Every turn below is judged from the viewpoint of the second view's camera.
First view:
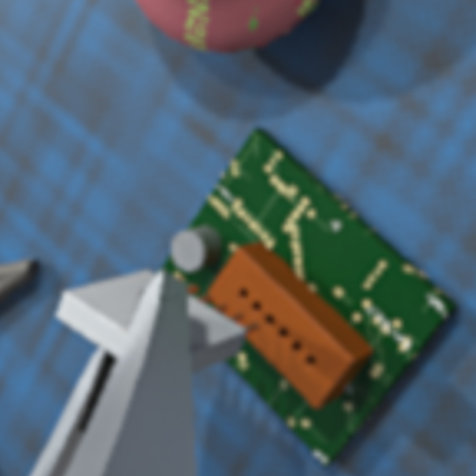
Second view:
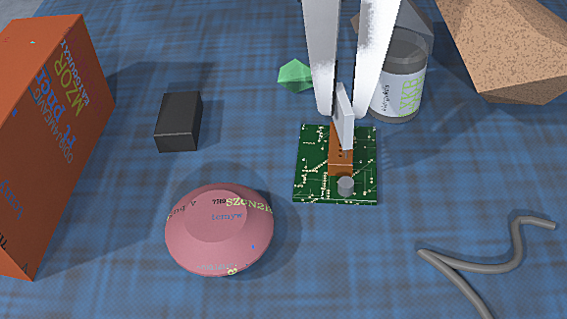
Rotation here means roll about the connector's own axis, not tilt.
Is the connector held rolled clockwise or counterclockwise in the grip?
Counterclockwise
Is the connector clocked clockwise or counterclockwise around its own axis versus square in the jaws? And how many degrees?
20 degrees counterclockwise
